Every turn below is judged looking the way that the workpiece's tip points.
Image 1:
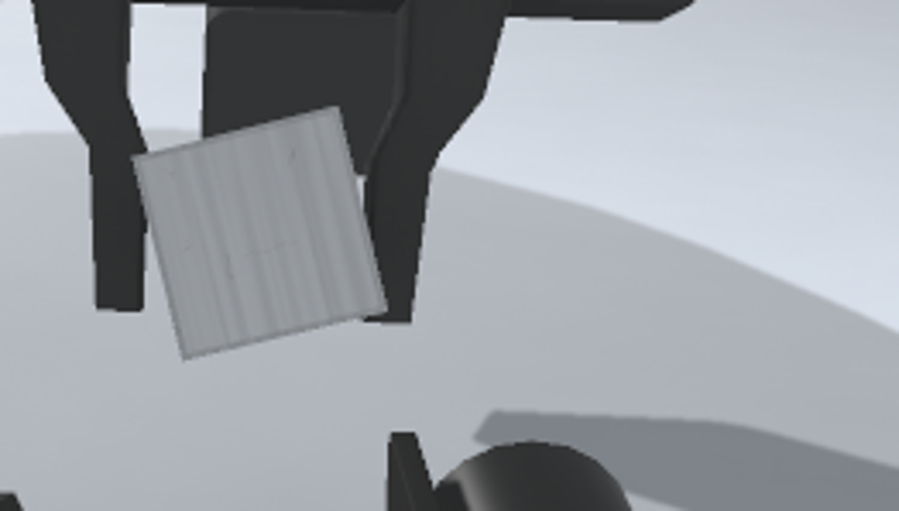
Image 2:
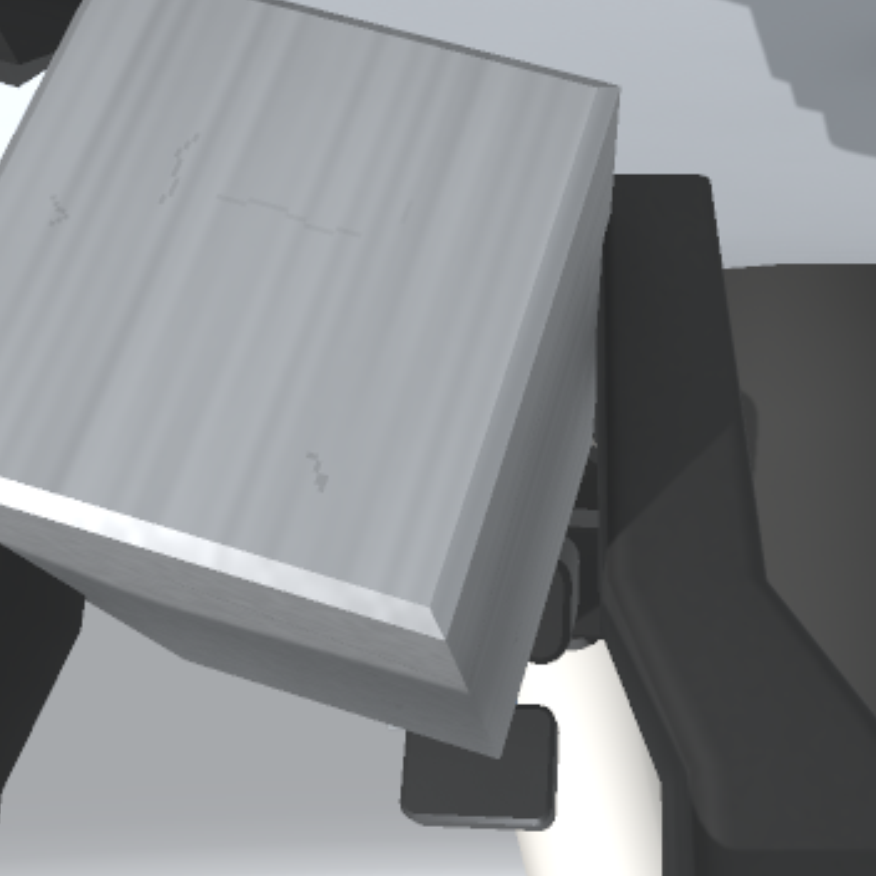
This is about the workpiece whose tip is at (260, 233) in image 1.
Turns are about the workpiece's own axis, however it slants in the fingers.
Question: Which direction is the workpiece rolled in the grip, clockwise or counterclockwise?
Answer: Clockwise
